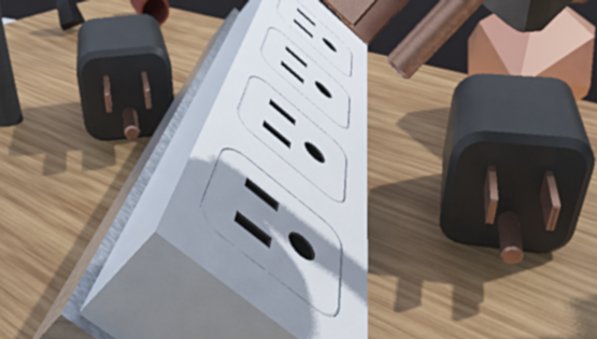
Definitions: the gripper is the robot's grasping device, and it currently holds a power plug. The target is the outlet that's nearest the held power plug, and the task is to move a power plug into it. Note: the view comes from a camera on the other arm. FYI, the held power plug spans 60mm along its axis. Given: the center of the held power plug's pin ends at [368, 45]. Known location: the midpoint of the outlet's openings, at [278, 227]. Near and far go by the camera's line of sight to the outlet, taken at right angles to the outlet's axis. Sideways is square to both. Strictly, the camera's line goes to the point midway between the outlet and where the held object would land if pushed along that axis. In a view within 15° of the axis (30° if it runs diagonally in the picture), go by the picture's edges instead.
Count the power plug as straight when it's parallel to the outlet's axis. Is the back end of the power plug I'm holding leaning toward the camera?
No.
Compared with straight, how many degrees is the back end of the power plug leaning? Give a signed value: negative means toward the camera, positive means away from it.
+14°
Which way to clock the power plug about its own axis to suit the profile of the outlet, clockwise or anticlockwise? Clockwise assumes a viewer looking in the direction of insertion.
Anticlockwise
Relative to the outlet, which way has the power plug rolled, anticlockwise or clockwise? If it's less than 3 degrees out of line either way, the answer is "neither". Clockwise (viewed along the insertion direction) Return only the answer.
Clockwise
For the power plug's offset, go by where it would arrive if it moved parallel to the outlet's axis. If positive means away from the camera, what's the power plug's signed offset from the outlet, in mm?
-3.6 mm
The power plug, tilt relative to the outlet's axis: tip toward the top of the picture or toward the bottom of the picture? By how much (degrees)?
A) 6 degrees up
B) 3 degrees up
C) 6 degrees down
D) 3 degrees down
D
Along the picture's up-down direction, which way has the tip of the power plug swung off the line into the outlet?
Downward
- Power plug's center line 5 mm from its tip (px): [392, 19]
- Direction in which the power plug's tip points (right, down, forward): [-0.65, 0.69, 0.33]
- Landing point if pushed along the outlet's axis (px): [228, 189]
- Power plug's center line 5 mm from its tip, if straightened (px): [392, 20]
